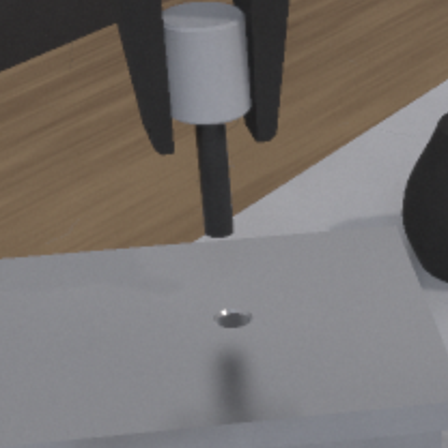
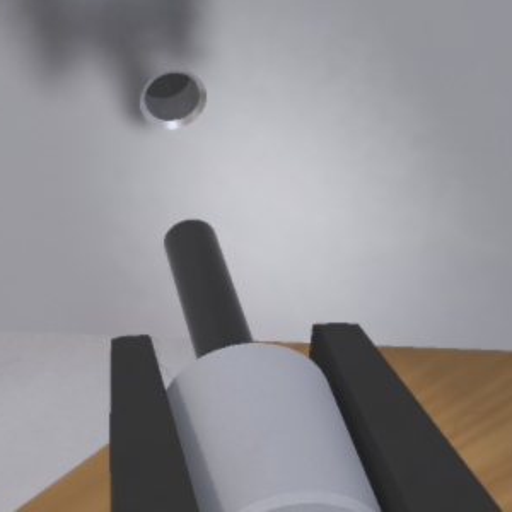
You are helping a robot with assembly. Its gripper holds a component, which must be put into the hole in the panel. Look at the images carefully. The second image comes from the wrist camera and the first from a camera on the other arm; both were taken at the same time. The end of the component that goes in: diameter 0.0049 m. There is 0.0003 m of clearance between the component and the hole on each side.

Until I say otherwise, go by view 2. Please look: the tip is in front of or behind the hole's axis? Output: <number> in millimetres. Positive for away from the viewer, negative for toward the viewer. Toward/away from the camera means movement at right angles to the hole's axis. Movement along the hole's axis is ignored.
8
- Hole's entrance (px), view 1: (232,318)
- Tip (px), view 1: (219,231)
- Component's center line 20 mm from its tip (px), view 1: (209,115)
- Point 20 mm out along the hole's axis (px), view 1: (223,207)
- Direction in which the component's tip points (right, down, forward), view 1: [0.01, 0.79, 0.62]
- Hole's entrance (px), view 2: (173,99)
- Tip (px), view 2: (190,240)
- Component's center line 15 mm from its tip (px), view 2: (225,353)
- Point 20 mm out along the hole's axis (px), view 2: (217,219)
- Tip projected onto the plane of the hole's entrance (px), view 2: (166,169)
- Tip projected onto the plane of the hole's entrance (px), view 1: (224,296)
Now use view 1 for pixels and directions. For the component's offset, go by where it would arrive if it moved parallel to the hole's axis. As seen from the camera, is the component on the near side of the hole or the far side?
far
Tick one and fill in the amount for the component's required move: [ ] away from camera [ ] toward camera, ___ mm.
Toward camera, 8 mm
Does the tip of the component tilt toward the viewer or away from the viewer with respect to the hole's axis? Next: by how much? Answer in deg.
0°
